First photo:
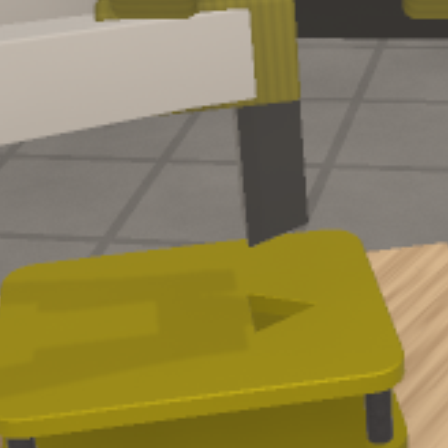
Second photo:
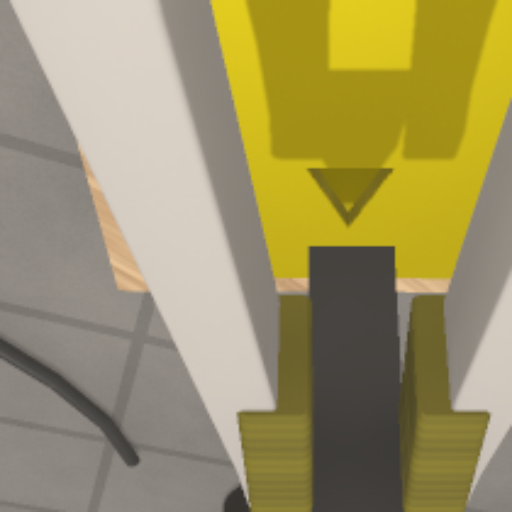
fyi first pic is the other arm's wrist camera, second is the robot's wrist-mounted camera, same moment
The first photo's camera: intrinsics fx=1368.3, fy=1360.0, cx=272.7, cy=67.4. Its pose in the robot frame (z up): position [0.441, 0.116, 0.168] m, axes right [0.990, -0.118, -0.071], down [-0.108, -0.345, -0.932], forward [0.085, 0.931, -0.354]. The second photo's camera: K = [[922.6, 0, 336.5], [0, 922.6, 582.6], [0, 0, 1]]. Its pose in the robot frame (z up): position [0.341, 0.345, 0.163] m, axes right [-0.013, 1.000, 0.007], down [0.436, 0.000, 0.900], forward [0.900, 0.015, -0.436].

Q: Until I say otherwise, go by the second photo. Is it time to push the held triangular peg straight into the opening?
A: Yes. It's lined up and straight, so guide it straight in.
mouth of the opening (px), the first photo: (273, 309)
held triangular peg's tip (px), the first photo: (266, 230)
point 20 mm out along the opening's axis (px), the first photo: (266, 218)
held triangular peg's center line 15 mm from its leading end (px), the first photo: (260, 159)
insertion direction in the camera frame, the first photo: [0.07, 0.93, 0.35]
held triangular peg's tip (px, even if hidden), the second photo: (350, 262)
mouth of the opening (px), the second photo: (349, 189)
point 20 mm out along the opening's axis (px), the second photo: (351, 274)
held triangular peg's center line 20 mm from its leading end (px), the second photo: (353, 356)
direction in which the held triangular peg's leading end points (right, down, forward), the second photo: [-0.01, -0.90, 0.44]
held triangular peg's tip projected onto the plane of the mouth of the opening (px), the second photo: (349, 188)
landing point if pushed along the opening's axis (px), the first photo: (272, 309)
